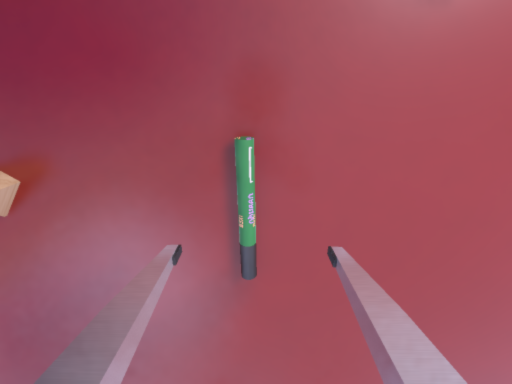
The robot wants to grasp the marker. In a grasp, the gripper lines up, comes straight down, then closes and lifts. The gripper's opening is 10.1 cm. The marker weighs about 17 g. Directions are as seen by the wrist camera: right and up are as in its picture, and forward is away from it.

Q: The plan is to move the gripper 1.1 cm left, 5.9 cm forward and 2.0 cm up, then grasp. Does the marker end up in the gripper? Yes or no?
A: Yes

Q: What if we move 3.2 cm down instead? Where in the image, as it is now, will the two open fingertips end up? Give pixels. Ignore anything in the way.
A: [182, 293] and [327, 295]

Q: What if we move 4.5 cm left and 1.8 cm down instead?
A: [117, 273] and [262, 275]

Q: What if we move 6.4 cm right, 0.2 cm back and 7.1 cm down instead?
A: [275, 351] and [422, 353]

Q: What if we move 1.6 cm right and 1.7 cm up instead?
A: [204, 223] and [350, 224]

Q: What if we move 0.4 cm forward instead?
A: [184, 246] and [325, 248]

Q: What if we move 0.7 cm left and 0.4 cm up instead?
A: [172, 242] and [317, 244]

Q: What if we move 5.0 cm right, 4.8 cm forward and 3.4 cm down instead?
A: [254, 273] and [367, 274]
